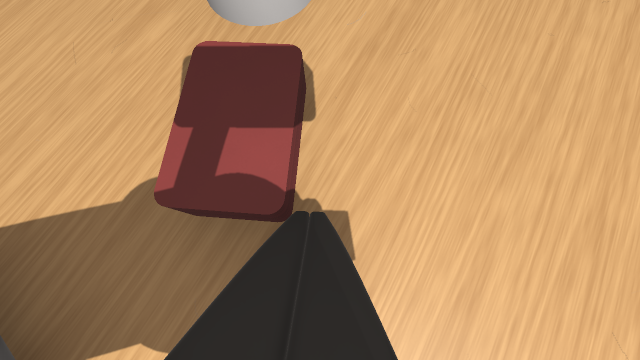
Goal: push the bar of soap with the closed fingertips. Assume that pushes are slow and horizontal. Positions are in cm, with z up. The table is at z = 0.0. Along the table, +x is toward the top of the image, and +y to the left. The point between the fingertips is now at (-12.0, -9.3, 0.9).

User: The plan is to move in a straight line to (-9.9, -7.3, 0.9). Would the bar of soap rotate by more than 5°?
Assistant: Yes

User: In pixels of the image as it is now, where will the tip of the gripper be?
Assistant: (269, 178)

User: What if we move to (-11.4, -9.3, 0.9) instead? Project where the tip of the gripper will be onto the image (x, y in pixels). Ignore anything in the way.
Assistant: (310, 210)
